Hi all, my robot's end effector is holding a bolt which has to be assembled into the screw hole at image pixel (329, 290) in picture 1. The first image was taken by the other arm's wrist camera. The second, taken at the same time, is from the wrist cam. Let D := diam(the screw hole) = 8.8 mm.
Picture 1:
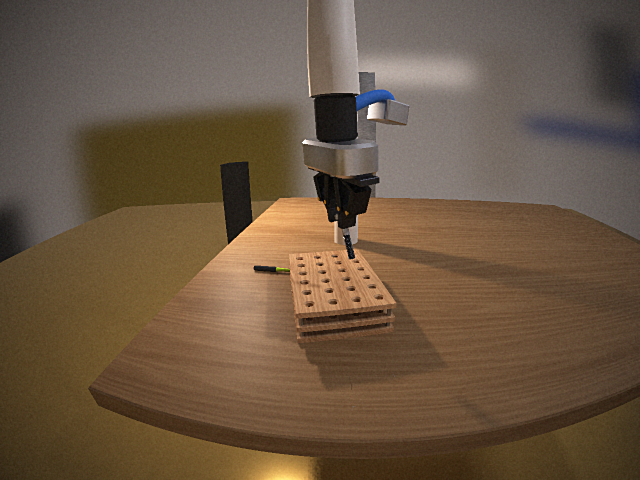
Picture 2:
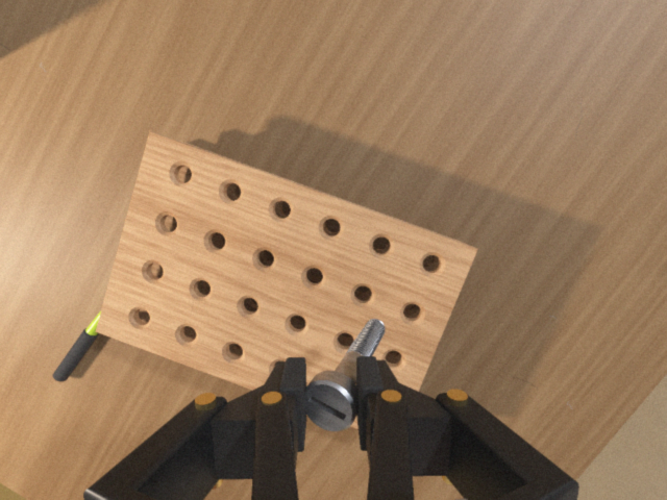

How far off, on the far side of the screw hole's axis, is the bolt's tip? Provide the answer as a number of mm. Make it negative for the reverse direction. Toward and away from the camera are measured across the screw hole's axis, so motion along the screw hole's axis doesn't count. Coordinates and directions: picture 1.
-0.3

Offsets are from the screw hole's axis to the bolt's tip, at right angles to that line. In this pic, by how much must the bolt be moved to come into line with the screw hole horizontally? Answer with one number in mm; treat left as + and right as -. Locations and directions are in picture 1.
+25.0 mm

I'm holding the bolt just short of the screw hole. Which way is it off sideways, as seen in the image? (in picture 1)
Right.

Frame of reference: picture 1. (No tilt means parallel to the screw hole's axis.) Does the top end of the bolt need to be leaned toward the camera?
Yes
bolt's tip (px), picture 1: (352, 258)
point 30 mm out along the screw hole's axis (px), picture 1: (329, 266)
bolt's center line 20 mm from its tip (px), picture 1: (347, 240)
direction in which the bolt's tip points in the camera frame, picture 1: [0.24, 0.96, 0.11]
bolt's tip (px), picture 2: (375, 327)
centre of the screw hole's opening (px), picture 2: (345, 342)
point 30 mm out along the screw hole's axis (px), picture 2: (342, 369)
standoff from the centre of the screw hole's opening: 39.2 mm
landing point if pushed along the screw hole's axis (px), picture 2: (372, 301)
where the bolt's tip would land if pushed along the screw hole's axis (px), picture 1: (351, 290)
